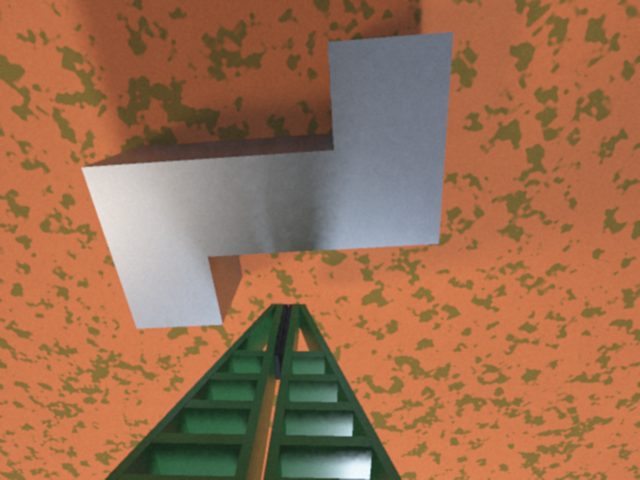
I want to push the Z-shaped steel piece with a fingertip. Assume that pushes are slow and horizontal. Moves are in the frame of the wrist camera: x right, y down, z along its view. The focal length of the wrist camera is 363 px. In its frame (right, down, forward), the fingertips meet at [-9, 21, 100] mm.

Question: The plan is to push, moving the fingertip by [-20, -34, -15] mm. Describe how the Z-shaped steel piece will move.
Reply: It slides, and turns clockwise by about 25° (seen from above).

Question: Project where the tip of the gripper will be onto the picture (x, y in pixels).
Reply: [197, 182]

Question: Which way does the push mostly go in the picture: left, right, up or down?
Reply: up

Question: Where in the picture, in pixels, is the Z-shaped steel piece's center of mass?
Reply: [273, 190]
